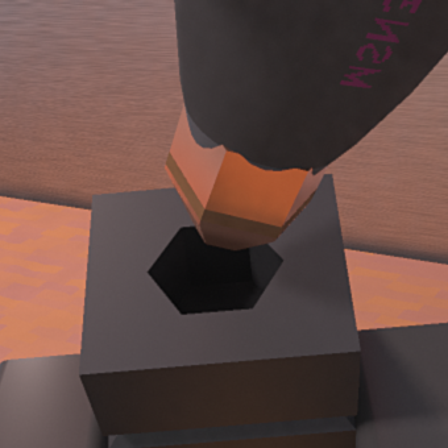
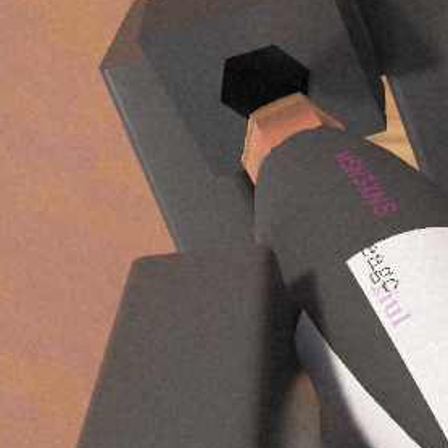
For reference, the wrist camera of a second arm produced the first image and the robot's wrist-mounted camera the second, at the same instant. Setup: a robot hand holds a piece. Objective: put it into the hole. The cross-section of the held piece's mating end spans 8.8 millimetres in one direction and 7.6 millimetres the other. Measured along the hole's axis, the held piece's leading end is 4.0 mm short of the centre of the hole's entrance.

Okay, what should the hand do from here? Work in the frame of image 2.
Swing the piece's back end 20 degrees left and 8 degrees away from the camera, pivoting on its tip. Roll it 4 degrees counterclockwise, as seen from its back end. Move the piece 1.0 mm left. Then push it straight in.
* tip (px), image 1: (221, 228)
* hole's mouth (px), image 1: (215, 266)
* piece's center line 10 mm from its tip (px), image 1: (273, 99)
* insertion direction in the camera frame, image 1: [0.07, 0.58, 0.81]
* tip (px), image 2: (276, 117)
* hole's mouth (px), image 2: (267, 87)
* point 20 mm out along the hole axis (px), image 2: (254, 241)
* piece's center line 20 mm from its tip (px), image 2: (361, 251)
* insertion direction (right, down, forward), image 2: [-0.06, -0.70, 0.71]
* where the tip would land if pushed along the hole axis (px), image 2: (278, 90)
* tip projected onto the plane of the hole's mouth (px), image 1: (227, 272)

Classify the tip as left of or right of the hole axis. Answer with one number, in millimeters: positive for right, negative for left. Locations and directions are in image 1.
+0.7

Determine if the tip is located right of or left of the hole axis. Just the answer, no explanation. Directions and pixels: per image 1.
right

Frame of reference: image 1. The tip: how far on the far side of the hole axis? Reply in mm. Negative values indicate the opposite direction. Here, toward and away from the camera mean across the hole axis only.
-0.7

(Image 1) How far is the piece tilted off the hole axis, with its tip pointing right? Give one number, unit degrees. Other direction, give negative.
-21
